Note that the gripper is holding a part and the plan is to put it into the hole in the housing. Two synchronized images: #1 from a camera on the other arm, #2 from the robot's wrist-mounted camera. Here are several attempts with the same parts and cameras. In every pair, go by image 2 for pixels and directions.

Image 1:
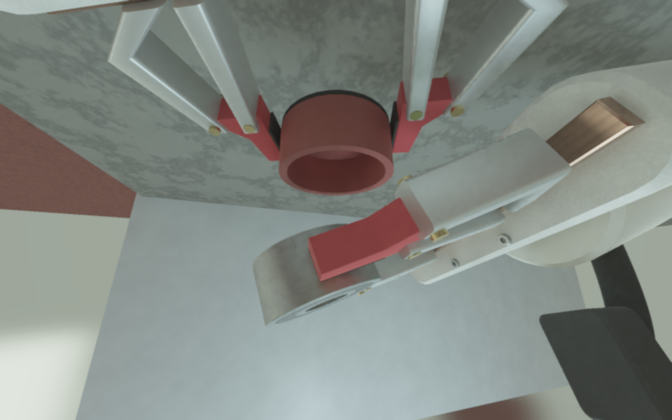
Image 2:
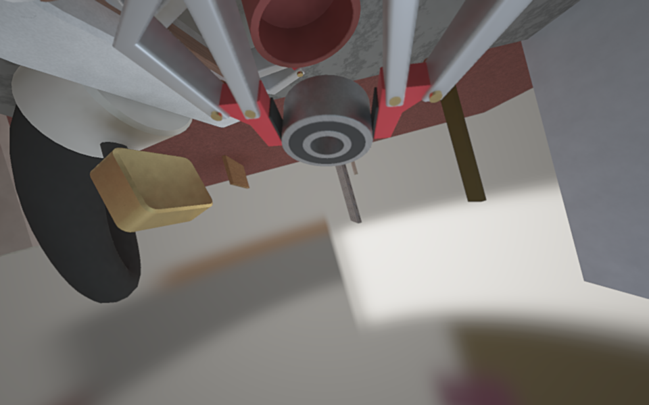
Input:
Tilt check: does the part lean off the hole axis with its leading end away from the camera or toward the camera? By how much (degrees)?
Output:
Away, 20 degrees

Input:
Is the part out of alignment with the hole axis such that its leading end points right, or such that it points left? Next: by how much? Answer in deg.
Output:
Right, 12 degrees

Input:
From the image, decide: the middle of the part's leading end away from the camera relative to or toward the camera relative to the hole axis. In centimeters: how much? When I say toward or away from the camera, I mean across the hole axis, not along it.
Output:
Away, 1.22 cm

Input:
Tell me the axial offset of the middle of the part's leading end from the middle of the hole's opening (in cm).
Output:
3.57 cm

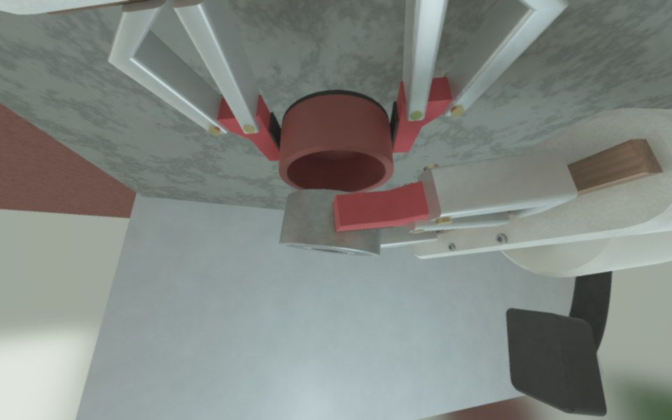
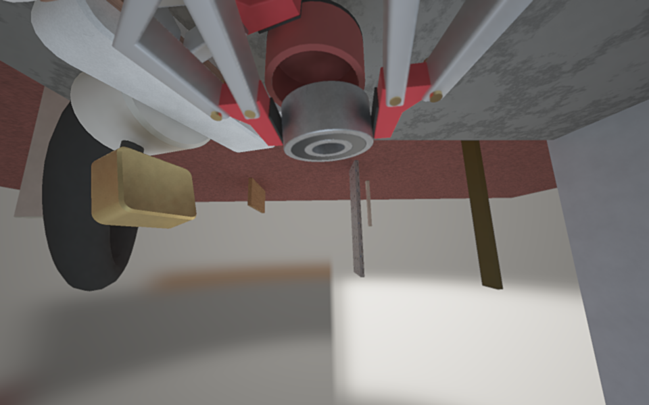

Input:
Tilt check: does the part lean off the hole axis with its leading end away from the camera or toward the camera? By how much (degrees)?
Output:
Toward, 6 degrees

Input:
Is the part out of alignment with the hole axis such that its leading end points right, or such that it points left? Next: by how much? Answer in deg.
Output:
Left, 4 degrees

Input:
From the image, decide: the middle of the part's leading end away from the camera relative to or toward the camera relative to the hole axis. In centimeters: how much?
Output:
Toward, 0.07 cm

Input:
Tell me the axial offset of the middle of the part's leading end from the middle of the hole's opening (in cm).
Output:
1.31 cm

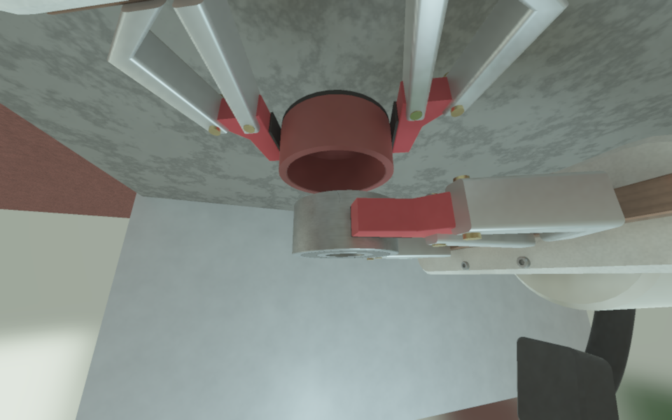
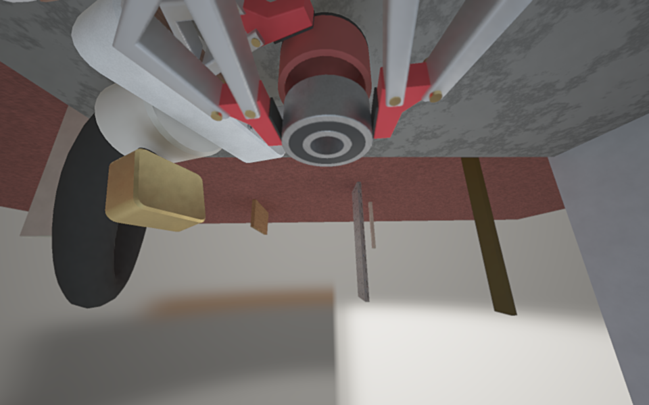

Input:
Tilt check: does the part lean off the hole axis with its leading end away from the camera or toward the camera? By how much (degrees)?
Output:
0 degrees

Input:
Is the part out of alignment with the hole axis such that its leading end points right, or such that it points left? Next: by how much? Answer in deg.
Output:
0 degrees

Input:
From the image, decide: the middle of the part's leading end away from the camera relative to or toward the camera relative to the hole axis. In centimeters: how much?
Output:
Toward, 0.38 cm

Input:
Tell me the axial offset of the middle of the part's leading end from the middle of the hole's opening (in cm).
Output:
1.54 cm
